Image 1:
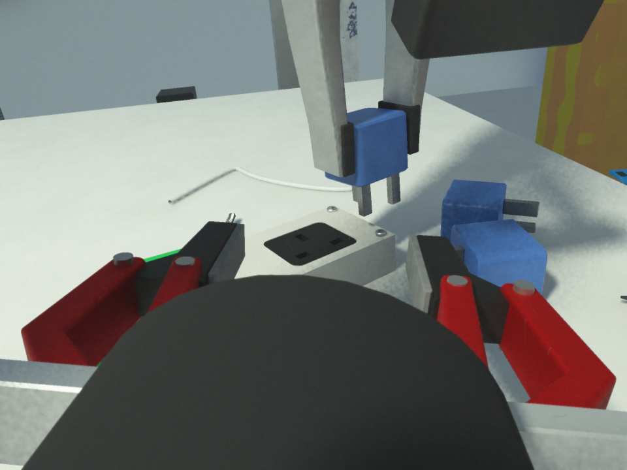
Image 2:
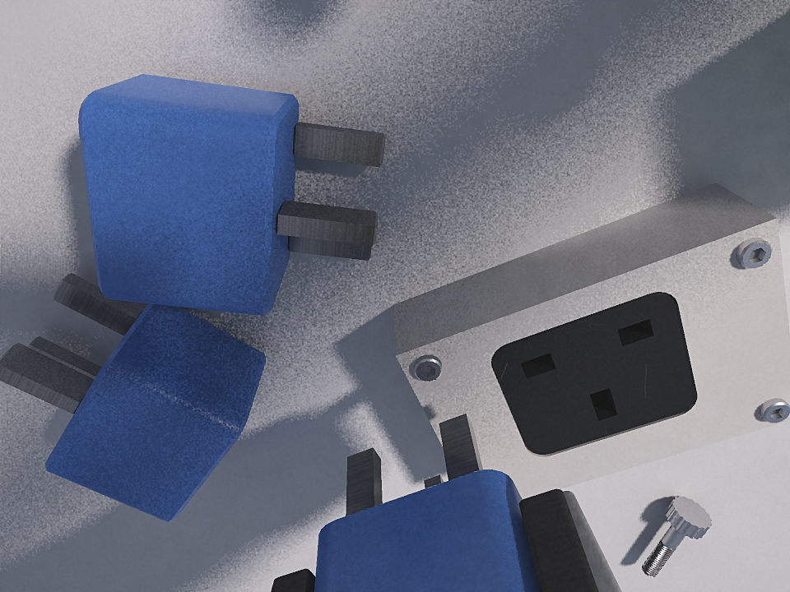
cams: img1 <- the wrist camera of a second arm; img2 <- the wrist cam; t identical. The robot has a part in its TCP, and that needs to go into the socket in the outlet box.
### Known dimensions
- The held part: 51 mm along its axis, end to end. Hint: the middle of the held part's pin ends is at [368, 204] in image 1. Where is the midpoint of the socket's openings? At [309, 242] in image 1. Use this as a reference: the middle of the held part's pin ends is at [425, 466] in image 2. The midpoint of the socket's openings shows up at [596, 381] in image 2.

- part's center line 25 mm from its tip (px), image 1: [365, 163]
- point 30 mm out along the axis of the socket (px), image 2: [652, 483]
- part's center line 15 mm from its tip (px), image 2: [433, 523]
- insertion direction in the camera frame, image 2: [-0.01, -0.47, 0.88]
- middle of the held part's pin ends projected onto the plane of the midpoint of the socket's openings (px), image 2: [423, 439]
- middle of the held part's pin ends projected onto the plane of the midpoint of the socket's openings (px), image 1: [369, 218]
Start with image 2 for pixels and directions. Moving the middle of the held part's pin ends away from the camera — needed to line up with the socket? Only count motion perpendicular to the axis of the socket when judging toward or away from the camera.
no
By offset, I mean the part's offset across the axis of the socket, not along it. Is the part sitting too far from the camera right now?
Yes
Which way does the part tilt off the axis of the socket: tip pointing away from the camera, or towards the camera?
towards
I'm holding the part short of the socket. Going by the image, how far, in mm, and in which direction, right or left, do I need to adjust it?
42 mm, right
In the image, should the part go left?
No
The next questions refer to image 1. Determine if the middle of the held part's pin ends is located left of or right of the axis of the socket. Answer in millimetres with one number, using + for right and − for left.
34
